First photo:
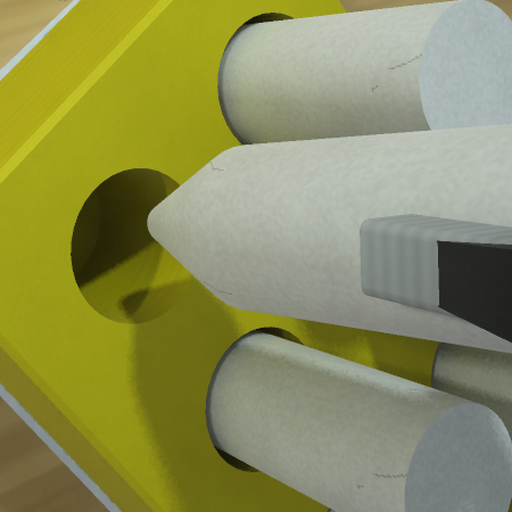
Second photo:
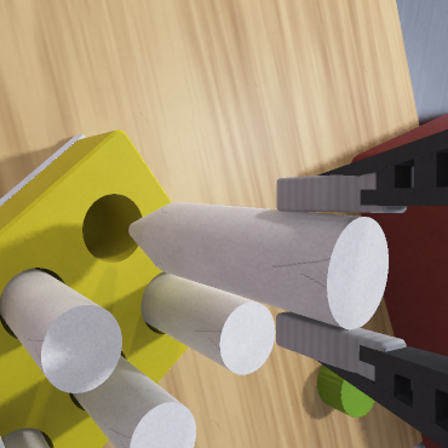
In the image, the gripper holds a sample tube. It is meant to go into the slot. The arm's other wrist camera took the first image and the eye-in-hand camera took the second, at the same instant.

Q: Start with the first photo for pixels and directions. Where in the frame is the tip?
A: (162, 223)
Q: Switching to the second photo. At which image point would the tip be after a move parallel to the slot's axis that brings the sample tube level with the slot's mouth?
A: (124, 227)
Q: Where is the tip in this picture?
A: (134, 229)
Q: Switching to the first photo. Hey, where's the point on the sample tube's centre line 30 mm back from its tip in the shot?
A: (304, 229)
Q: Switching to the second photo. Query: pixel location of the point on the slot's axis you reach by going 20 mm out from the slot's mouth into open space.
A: (144, 235)
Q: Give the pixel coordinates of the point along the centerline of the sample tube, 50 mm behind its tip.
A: (262, 254)
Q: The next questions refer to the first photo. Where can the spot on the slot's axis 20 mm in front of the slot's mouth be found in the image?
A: (217, 266)
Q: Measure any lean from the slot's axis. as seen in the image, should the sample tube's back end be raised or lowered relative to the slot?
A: it should be lowered.
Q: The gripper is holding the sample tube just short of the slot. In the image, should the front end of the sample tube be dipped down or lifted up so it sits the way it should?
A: up
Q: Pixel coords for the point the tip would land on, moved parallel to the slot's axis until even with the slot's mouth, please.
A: (136, 218)
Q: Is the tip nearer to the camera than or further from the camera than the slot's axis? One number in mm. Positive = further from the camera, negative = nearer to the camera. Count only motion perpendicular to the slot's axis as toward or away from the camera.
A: -1.5
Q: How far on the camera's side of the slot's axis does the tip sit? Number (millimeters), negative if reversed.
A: +1.5
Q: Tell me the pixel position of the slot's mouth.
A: (138, 246)
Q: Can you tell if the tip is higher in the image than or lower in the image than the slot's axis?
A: Higher
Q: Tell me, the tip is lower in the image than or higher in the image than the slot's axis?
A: Higher
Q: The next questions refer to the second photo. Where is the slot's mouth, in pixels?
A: (113, 228)
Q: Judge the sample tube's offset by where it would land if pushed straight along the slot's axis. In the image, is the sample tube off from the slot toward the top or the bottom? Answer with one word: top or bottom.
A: top
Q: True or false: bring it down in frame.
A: True
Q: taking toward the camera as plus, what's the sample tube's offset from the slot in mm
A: -4.6 mm
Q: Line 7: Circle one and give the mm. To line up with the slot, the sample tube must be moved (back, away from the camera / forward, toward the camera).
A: Forward, toward the camera, 4.6 mm
